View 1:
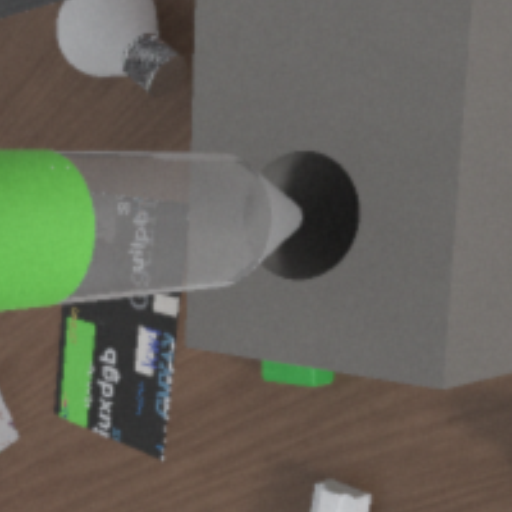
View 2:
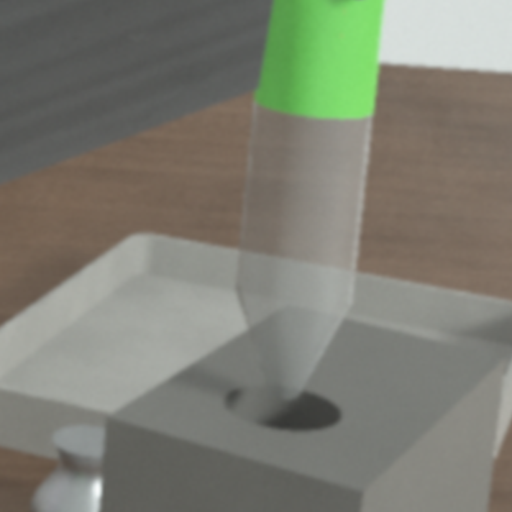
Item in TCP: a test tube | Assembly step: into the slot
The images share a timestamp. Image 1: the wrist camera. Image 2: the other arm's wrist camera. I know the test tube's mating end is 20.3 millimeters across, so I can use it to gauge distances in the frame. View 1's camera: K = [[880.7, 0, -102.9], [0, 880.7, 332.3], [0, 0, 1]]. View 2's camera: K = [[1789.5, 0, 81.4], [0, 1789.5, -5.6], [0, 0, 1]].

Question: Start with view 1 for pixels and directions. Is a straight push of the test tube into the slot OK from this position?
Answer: Yes. It's lined up and straight, so push it straight in.
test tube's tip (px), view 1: (287, 217)
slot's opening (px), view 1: (297, 216)
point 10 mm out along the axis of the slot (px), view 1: (258, 217)
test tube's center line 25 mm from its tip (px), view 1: (182, 222)
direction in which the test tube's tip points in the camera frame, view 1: [0.85, -0.10, 0.51]
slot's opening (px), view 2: (282, 407)
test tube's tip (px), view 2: (283, 393)
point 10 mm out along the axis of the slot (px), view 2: (288, 353)
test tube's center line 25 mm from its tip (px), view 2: (297, 257)
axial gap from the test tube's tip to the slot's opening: 3 mm
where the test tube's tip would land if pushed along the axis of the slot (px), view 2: (281, 407)
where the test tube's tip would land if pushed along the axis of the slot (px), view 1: (297, 216)
